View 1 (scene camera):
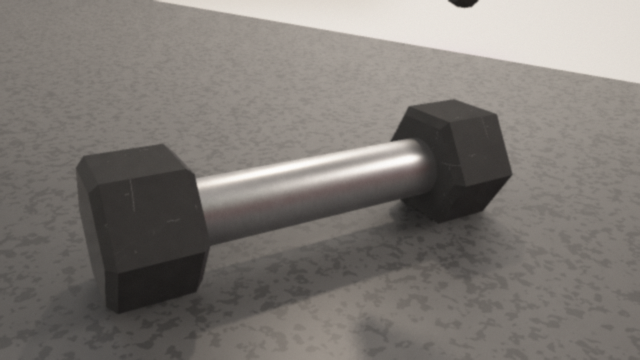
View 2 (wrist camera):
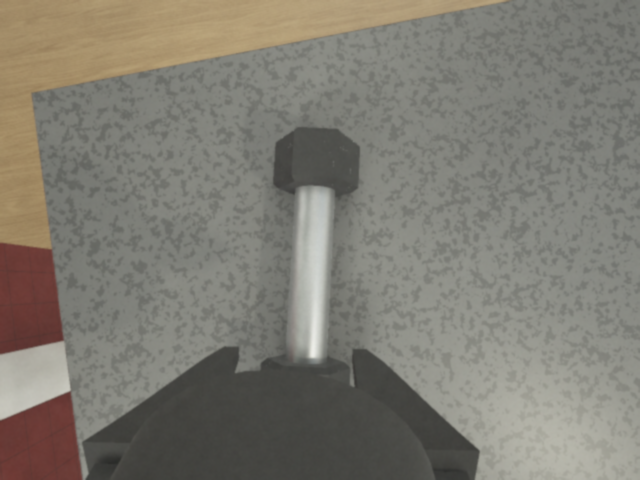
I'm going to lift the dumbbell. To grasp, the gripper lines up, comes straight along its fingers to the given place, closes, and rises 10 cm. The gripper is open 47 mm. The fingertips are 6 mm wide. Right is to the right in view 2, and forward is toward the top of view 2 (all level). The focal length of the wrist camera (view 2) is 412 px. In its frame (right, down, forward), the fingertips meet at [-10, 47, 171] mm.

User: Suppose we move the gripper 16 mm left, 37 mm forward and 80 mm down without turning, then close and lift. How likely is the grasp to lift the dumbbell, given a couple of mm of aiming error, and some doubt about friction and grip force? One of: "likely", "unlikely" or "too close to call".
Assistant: unlikely
